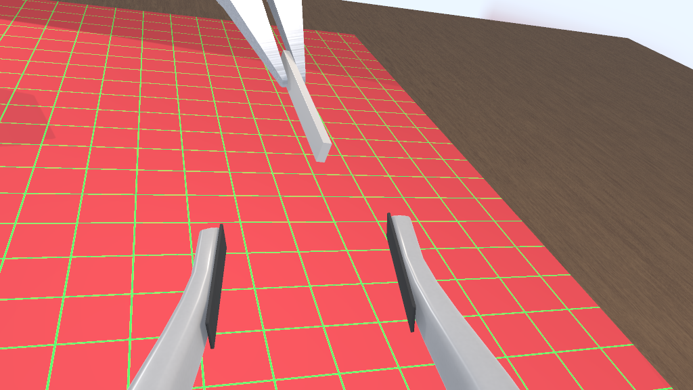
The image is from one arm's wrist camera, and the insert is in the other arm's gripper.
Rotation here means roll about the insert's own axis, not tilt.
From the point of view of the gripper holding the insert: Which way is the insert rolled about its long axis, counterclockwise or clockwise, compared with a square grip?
Counterclockwise
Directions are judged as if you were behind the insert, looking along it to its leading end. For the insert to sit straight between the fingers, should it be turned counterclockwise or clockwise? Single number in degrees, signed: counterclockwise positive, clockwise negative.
-20
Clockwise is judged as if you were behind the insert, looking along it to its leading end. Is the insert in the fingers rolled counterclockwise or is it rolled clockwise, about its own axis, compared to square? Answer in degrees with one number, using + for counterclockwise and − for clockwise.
20
